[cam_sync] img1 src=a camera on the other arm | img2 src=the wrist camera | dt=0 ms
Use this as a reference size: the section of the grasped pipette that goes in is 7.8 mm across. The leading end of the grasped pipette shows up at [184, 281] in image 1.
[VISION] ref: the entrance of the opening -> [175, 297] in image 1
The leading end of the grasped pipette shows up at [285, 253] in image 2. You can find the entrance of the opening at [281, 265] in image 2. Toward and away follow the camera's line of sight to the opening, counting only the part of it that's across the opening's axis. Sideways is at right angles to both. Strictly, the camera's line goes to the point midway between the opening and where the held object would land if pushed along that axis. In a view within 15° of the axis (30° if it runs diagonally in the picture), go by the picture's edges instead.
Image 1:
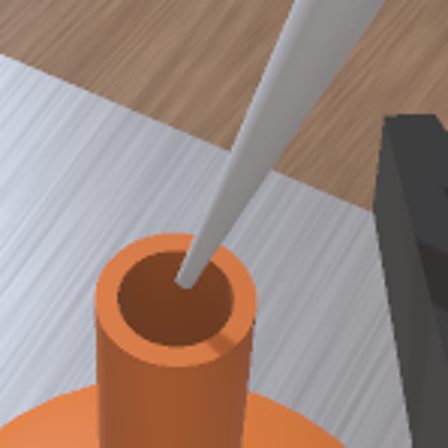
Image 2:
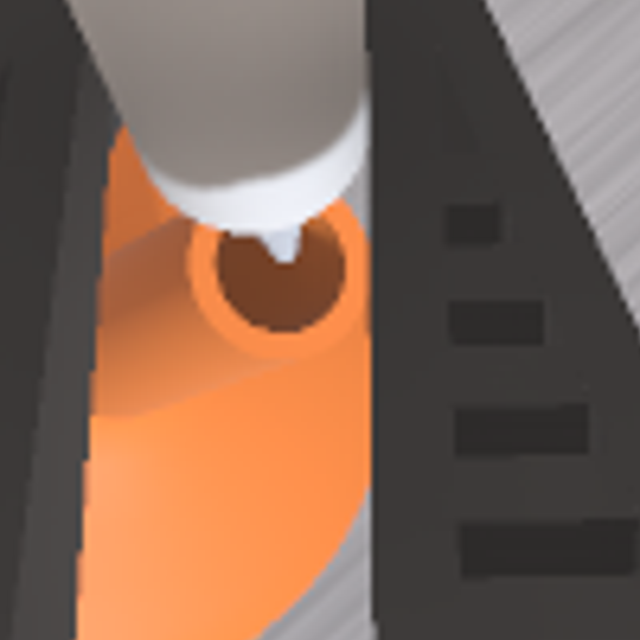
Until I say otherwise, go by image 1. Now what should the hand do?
Swing the grasped pipette's back end 18° left and 8° to the near side, pivoting on its tip. Then guide it straight in.
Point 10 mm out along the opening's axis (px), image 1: [178, 229]
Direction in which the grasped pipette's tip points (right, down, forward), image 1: [-0.33, 0.65, 0.69]
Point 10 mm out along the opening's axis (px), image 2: [323, 245]
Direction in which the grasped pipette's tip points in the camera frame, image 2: [-0.02, 0.20, 0.98]
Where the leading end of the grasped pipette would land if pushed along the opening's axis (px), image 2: [273, 258]
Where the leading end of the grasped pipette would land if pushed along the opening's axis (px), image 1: [183, 300]
